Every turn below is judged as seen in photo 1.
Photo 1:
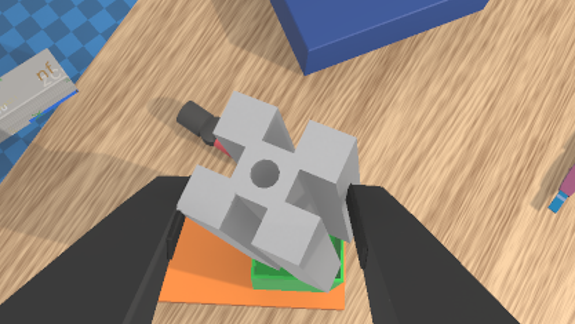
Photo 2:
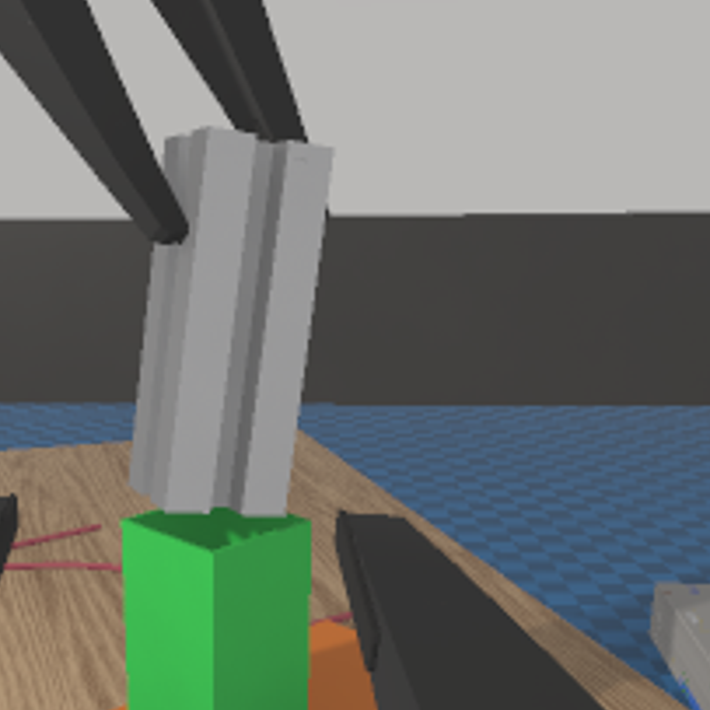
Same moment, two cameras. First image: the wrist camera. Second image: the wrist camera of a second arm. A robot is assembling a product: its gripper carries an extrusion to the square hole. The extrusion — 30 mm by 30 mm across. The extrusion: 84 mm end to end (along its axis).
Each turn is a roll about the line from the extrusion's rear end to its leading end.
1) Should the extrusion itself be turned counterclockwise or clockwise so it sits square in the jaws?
Counterclockwise
